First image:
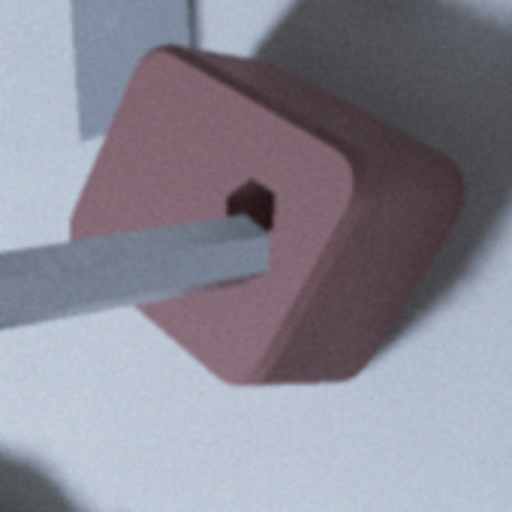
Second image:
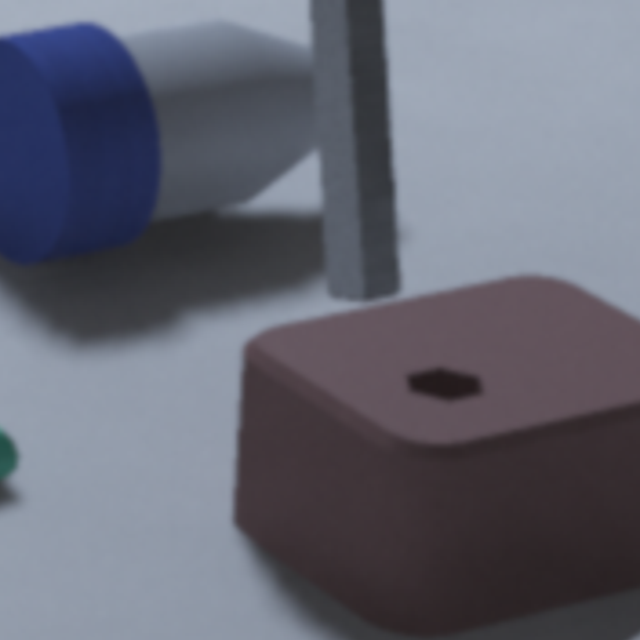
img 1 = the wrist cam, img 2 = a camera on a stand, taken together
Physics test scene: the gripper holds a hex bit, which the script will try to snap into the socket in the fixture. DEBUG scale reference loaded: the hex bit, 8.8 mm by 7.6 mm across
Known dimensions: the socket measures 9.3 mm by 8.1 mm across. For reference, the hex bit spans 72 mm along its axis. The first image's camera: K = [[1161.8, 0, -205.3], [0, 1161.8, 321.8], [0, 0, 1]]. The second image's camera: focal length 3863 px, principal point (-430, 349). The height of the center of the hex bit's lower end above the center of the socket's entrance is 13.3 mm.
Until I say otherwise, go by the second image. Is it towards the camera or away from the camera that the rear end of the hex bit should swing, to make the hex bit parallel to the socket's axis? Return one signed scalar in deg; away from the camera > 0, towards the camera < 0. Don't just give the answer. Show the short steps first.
If it were straight, the hex bit would be seen about 67° from end-on
It's seen about 72° from end-on
Its rear end leans 72 - 67 = 5° away from the camera, so its tip points towards the camera
So: -5

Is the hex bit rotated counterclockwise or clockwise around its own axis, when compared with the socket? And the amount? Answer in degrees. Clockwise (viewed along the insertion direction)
6° clockwise

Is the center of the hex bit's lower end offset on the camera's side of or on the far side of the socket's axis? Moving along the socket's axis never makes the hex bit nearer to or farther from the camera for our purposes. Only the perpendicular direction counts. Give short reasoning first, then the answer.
The second image: tip at (365, 292), socket at (444, 384)
The first image: tip at (246, 249), socket at (249, 211)
Let g be the gap along the axis, d the offset away from the second image's camera, and s the offset to the right in the second image
s ≈ -9.2 mm
In the second image it looks 9.2 mm out along the axis: 0.92 g + 0.4 d = 9.2
In the first image it looks 4.7 mm across the axis (down is positive): 0.46 d - 0.89 s = 4.7
Solving: g = 13.3 mm, d = -7.6 mm
So: Camera's side

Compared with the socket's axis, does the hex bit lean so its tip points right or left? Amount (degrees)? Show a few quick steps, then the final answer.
Tip at (365, 292)
30 mm back along its center line: (348, 20)
If it were straight, that would be at (385, 26)
The difference has a component of 37.9 px left
At about 9.75 px/mm, that's 37.9 / 9.75 = 3.9 mm
Its rear end leans asin(3.9 / 30) = 7° that way, so its tip points right
So: 7° right
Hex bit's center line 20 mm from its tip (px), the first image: (128, 269)
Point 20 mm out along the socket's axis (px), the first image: (146, 203)
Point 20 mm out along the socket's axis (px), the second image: (459, 215)
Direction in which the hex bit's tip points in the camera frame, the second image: [0.12, 0.95, 0.30]
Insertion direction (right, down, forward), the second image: [0.01, 0.92, 0.40]
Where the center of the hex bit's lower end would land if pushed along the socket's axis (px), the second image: (356, 405)
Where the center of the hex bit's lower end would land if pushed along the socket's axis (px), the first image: (314, 253)
